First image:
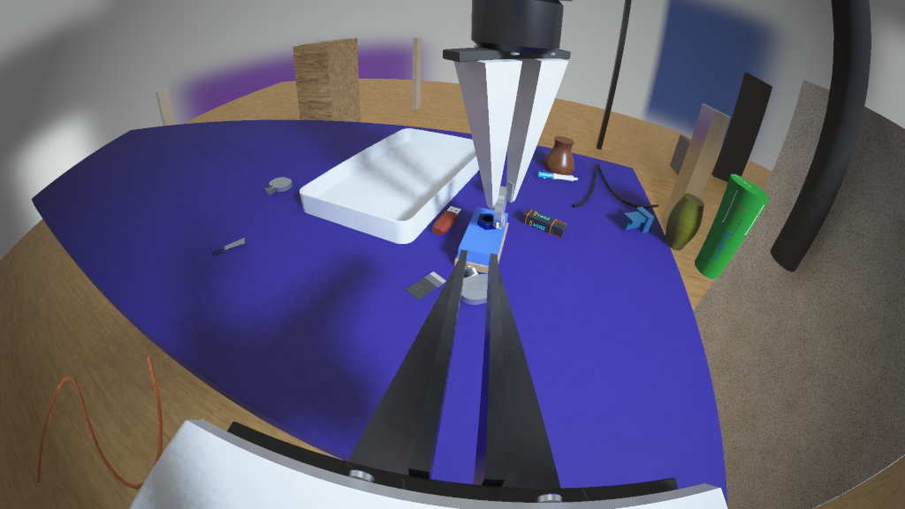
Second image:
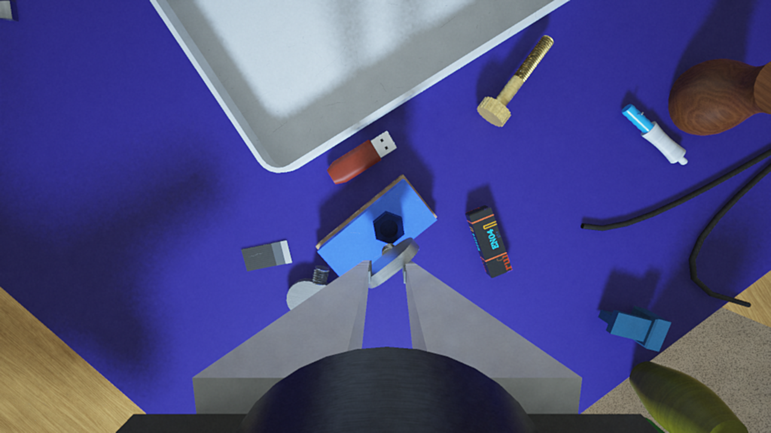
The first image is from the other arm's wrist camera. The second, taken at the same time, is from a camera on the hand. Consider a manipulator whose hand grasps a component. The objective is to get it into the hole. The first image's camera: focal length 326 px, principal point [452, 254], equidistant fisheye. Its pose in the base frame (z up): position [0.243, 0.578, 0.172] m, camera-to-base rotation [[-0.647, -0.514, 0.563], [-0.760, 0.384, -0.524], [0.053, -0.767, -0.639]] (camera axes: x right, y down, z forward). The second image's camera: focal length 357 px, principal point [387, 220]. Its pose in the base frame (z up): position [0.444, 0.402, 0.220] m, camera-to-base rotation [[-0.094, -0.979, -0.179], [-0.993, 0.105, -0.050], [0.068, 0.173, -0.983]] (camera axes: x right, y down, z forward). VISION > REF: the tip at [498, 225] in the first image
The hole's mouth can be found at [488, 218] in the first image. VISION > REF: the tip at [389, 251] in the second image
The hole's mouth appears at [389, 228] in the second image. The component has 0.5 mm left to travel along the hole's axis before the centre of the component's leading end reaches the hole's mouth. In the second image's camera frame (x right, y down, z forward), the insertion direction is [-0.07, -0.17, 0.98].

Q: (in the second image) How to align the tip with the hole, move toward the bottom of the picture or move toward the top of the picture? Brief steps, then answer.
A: Tip at [389, 251], hole at [389, 228]
Gap along the axis ≈ 0.5 mm
Pushed straight in, it lands at [389, 251]
Its miss has a component of 22.1 px toward the bottom of the picture
Scale that way ≈ 1.65 px/mm
Offset = 22.1 / 1.65 = 13.4 mm
Answer: up

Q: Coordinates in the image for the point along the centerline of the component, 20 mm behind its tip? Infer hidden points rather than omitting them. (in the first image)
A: [500, 206]

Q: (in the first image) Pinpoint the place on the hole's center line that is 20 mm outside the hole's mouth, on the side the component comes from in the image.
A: [491, 199]

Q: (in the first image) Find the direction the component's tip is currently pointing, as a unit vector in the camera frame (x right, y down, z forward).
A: [0.00, 0.74, 0.68]

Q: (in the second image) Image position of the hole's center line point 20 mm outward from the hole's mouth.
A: [391, 236]

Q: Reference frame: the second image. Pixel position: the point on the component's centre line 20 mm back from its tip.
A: [390, 261]

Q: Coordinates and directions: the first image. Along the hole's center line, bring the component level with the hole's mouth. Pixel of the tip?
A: [498, 225]

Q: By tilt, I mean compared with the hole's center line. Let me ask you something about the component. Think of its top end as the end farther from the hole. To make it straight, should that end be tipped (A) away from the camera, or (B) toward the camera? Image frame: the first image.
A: A

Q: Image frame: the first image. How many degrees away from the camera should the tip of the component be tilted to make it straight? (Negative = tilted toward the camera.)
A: -3°
